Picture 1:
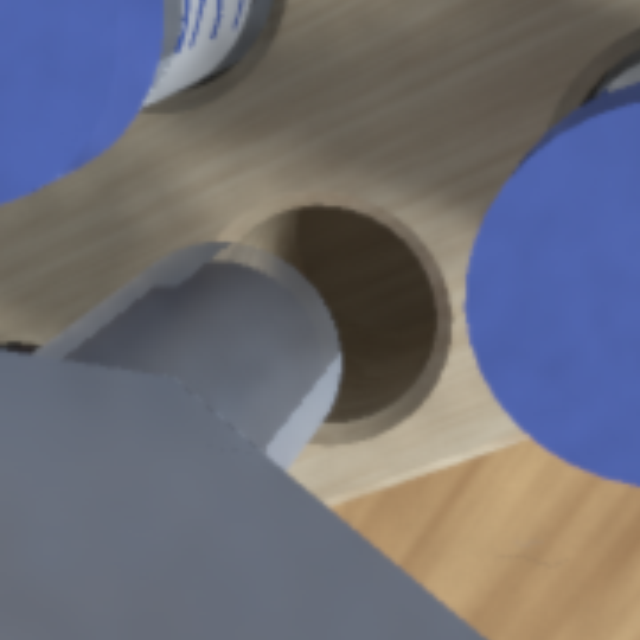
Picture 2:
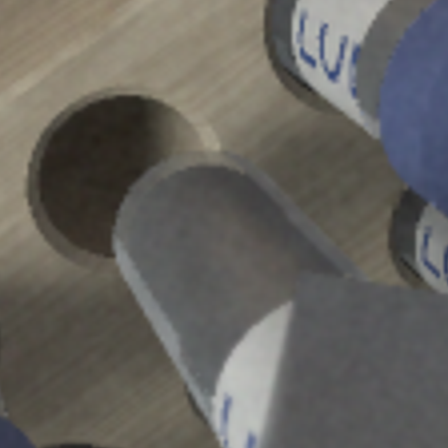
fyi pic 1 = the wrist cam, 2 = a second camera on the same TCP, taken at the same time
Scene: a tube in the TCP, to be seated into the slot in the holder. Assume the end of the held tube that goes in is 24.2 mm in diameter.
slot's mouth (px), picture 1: (318, 321)
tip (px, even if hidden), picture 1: (227, 353)
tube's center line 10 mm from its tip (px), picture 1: (198, 382)
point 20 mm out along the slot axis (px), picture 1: (271, 374)
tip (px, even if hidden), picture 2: (199, 230)
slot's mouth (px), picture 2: (129, 183)
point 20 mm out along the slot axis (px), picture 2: (164, 234)
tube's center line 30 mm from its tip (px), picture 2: (272, 326)
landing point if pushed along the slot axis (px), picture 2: (164, 185)
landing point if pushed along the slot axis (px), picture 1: (273, 307)

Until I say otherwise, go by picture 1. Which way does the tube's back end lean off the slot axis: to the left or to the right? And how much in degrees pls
0 deg

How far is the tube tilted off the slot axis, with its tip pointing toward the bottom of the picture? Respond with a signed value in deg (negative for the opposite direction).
0

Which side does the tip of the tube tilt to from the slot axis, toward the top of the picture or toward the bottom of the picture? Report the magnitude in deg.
0 deg

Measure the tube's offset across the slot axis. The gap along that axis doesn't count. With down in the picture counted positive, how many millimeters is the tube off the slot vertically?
-1.1 mm

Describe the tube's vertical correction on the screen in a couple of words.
Move it down
